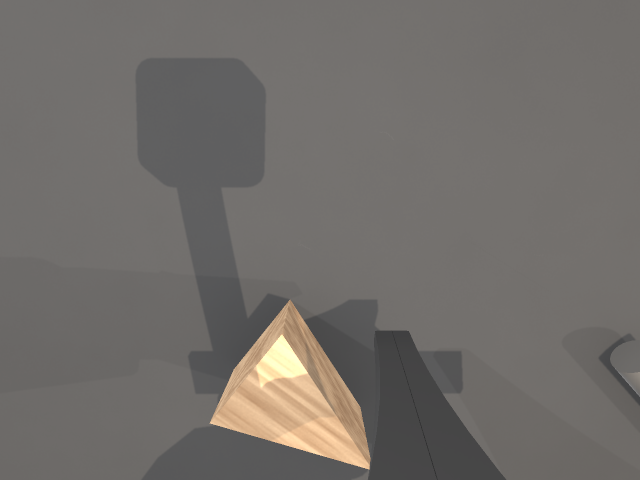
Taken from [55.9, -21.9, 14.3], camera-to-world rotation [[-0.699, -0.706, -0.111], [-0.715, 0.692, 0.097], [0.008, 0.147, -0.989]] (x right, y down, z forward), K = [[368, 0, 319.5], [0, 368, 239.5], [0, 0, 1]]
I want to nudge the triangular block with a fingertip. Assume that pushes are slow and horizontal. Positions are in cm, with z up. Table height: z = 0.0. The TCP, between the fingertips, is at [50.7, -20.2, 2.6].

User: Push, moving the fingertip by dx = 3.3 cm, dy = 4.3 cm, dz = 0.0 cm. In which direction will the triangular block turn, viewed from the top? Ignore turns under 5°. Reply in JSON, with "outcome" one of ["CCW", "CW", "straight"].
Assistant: {"outcome": "CCW"}

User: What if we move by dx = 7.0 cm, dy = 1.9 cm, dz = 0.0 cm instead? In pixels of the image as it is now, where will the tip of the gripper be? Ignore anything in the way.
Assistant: [198, 225]

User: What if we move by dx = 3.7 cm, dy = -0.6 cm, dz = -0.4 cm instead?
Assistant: [326, 242]
